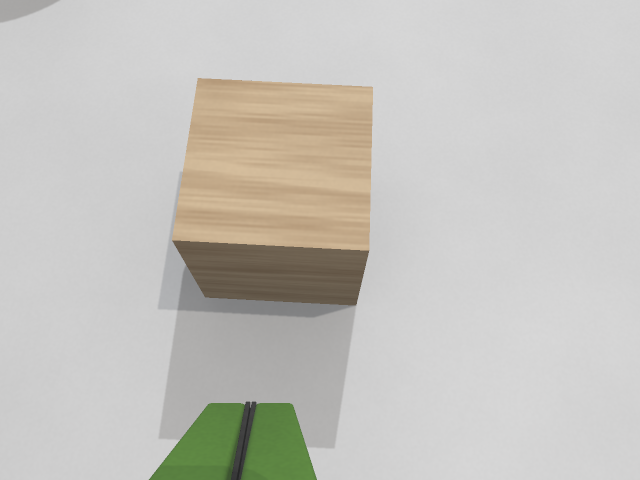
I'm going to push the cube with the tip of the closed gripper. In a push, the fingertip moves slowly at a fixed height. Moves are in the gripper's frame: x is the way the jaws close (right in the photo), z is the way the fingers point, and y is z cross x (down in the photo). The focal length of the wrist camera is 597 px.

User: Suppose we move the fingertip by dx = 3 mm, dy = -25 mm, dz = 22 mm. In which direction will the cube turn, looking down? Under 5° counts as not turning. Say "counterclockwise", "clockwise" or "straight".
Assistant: straight
